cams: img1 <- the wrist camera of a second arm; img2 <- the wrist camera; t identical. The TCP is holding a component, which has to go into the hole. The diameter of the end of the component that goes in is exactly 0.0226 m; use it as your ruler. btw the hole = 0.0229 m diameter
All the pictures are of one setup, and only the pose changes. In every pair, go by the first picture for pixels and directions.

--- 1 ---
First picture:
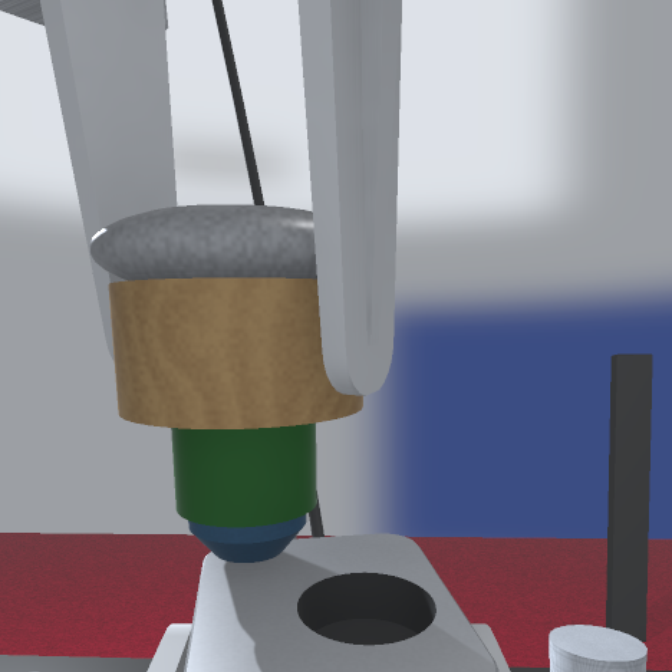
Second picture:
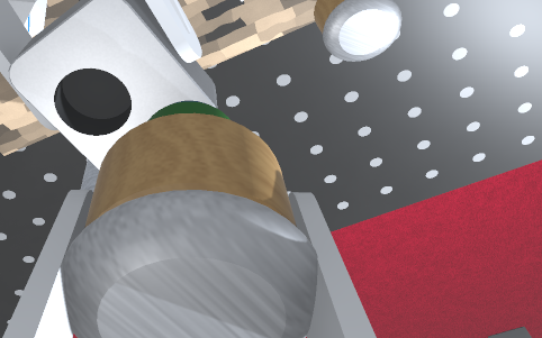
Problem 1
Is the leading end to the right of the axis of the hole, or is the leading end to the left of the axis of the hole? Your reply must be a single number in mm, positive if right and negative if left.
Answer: -20.6

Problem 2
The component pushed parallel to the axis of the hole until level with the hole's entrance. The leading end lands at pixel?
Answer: (249, 555)

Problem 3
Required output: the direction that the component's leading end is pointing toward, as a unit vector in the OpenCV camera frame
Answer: [0.01, 0.98, 0.19]

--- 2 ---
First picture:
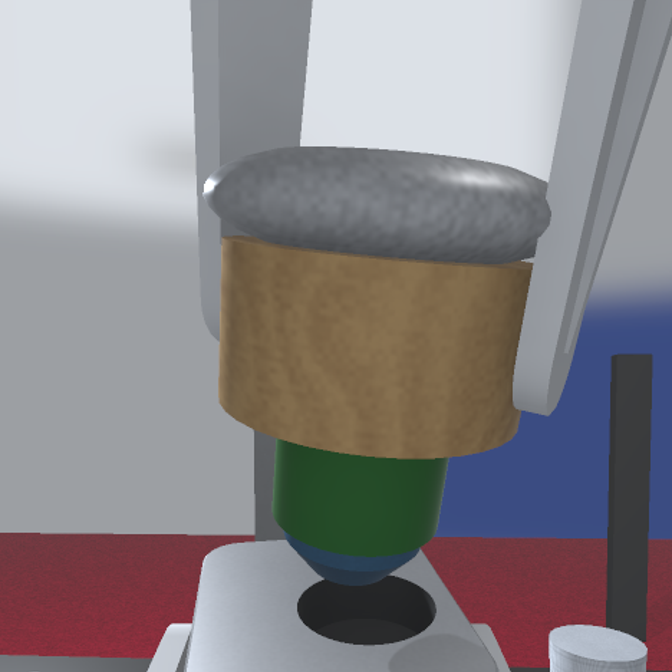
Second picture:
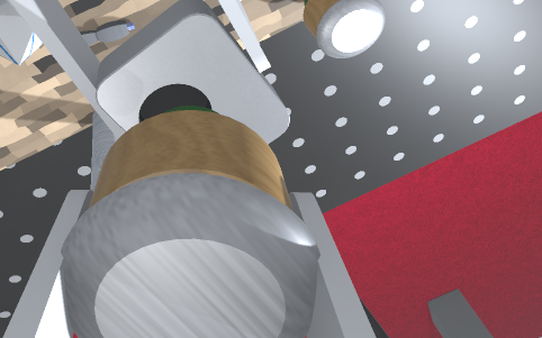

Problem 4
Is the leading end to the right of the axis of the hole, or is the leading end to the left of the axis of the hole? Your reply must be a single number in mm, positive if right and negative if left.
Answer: -2.8

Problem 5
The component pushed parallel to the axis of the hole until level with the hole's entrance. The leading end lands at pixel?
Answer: (349, 595)

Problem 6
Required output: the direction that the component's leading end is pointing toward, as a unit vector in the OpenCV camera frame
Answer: [-0.08, 0.94, 0.34]
